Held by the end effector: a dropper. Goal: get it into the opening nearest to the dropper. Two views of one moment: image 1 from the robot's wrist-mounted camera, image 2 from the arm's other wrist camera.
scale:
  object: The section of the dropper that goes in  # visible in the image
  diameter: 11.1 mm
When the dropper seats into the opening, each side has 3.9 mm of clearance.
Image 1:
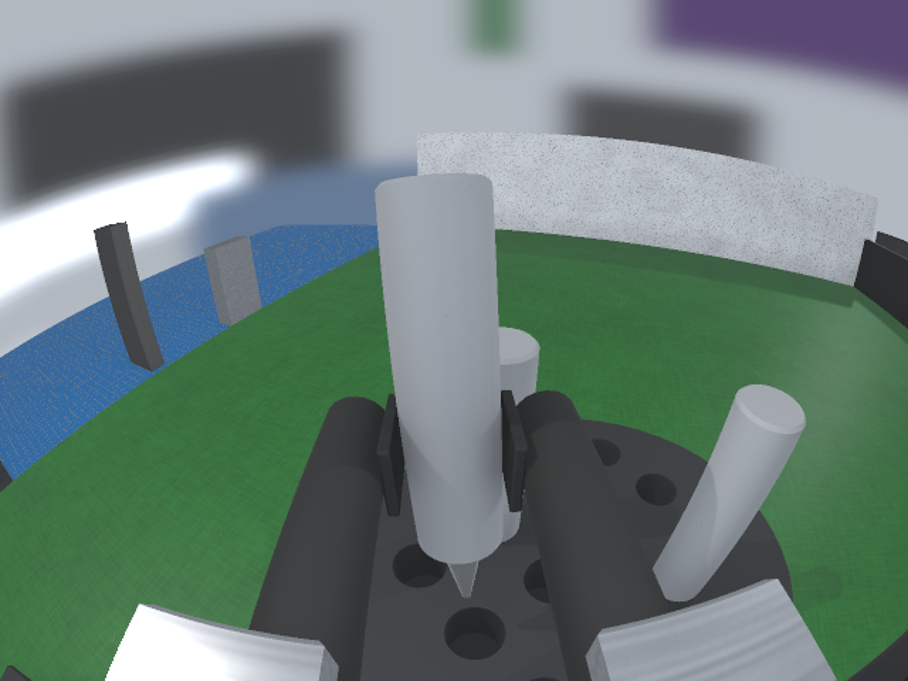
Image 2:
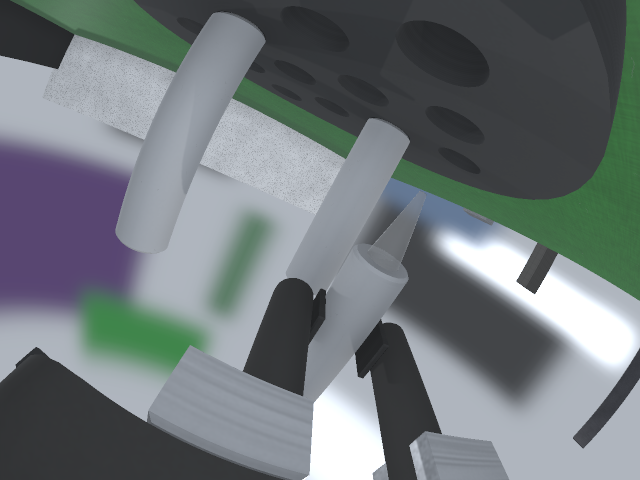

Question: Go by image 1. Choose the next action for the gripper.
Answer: Swing the dropper's back end 3 deg right and 10 deg towards the camera, pivoting on its tip. Shift the dropper 3.3 mm towards the camera. Then guide it straight in.
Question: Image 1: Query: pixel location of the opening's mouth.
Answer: [474, 632]
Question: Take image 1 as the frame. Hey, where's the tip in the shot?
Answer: [466, 595]
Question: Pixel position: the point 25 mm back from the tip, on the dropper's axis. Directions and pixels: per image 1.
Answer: [460, 533]
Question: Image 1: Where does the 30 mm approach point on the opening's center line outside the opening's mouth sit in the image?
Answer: [475, 591]
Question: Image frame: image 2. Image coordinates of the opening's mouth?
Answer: [454, 125]
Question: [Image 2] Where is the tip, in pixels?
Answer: [423, 192]
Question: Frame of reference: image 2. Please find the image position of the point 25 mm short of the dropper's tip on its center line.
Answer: [381, 262]
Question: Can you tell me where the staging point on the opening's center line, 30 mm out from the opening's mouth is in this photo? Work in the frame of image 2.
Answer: [405, 217]
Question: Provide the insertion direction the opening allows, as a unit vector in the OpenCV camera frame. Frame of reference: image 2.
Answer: [0.47, -0.86, -0.19]
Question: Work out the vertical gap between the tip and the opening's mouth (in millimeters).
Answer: 21.0
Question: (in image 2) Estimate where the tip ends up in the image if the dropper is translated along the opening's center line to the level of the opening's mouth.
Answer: [455, 131]
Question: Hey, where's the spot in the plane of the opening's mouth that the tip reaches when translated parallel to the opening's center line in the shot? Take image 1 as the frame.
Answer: [466, 623]
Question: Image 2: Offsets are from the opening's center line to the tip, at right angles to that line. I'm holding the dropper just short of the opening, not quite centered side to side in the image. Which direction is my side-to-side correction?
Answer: Leftward.
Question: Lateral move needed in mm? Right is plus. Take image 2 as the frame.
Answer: -1.0 mm
